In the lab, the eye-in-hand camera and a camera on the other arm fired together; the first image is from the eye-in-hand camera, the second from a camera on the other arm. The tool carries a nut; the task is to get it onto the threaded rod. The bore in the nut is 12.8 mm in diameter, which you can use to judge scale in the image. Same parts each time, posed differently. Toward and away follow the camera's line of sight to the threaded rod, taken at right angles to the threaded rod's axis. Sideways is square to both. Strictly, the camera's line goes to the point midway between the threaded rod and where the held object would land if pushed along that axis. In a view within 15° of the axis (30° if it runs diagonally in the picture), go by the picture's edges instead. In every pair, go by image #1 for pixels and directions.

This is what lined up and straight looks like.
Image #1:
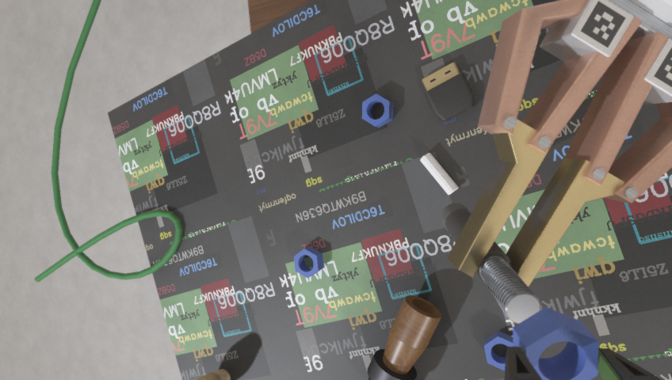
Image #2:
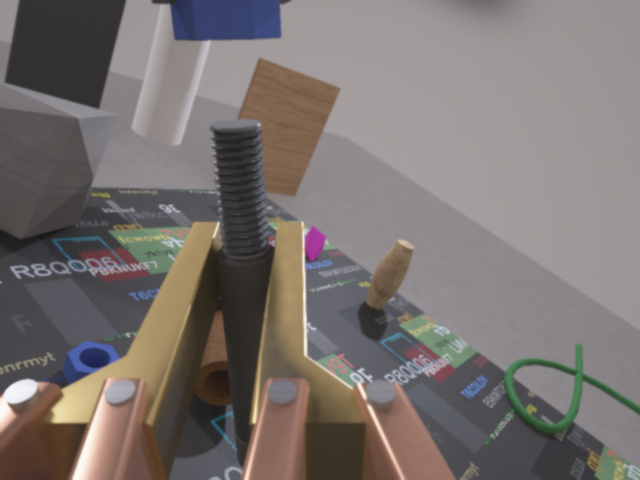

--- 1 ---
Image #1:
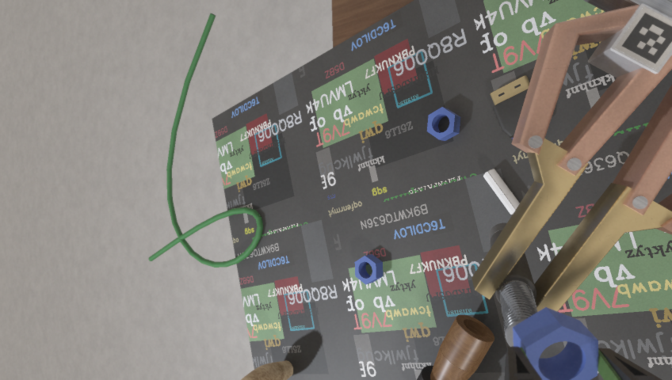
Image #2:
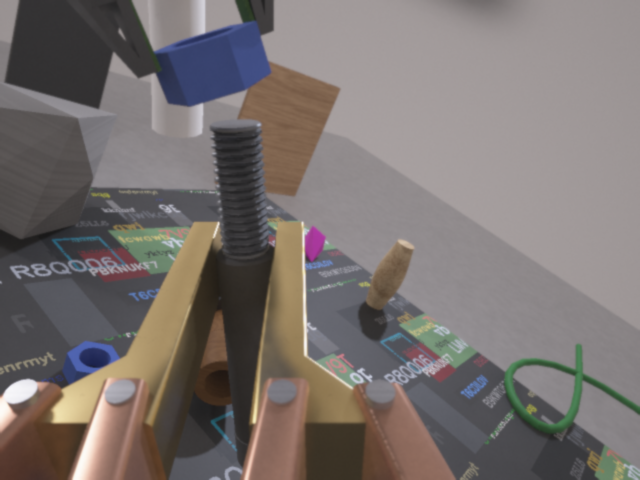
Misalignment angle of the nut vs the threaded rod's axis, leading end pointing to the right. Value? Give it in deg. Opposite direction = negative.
-14
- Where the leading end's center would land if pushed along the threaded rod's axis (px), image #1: (541, 325)
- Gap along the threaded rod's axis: 8 mm

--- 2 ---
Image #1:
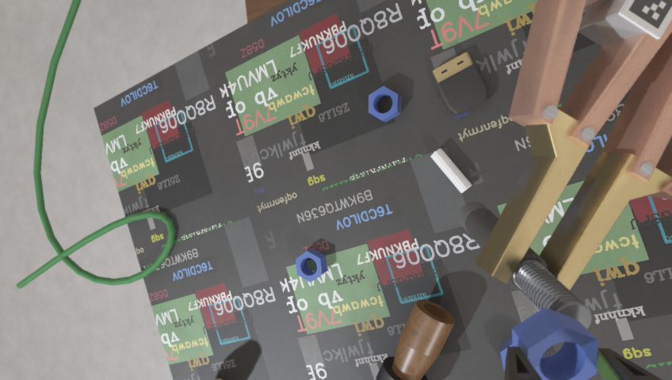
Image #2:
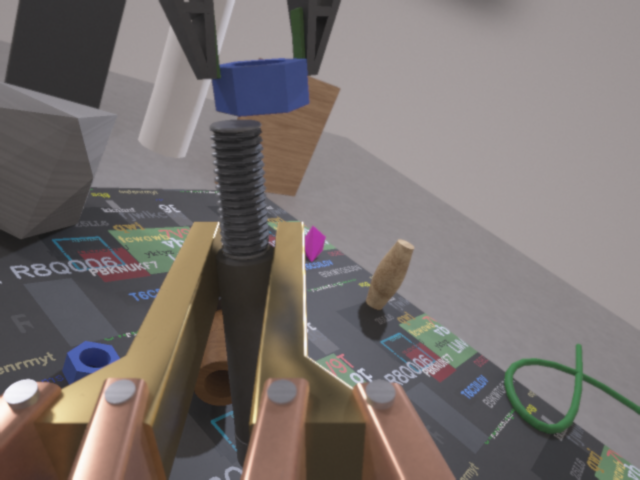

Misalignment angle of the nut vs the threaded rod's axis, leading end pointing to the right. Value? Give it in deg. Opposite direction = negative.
-2
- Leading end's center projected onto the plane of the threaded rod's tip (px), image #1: (540, 335)
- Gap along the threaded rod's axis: 2 mm

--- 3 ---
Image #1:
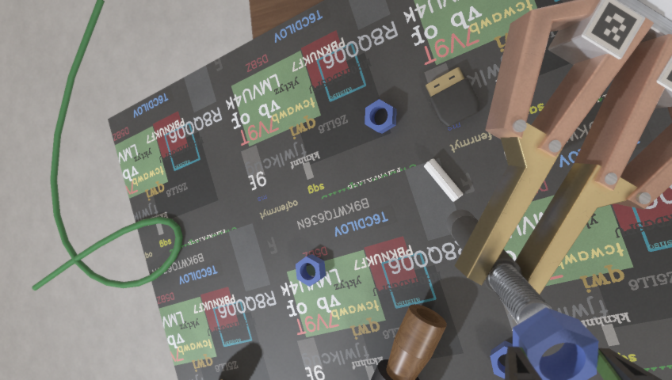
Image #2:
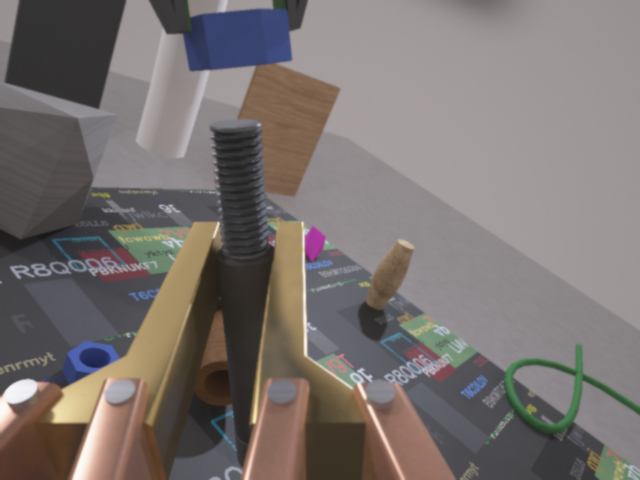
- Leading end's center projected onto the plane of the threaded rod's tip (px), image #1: (528, 317)
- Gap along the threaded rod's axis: 12 mm

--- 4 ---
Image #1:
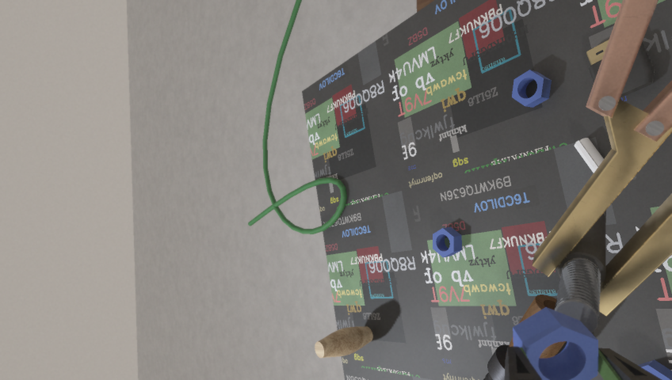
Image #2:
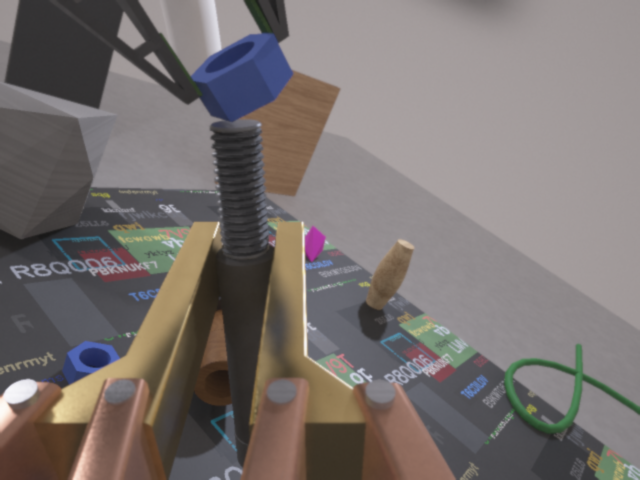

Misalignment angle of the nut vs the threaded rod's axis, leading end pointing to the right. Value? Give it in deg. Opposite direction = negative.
-29
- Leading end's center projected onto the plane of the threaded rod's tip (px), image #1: (547, 331)
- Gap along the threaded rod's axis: 5 mm

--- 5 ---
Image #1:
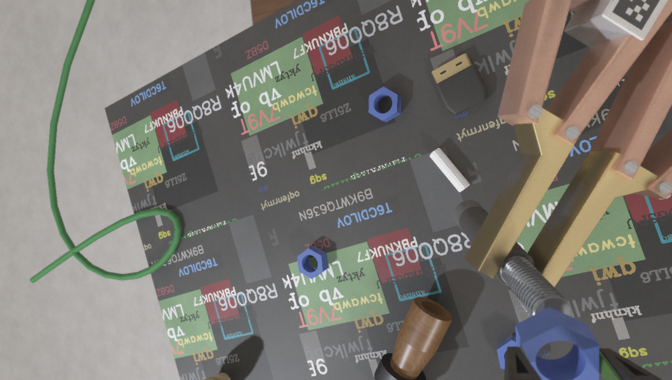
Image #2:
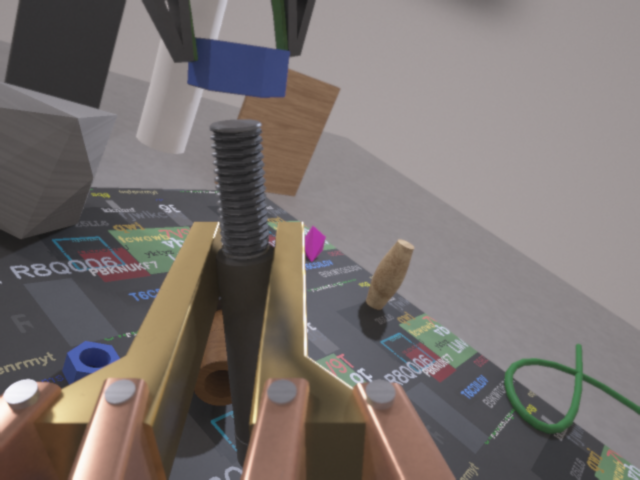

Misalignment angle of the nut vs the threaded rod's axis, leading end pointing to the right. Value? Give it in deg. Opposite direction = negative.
7
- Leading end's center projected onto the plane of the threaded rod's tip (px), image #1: (541, 328)
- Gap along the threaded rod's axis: 6 mm
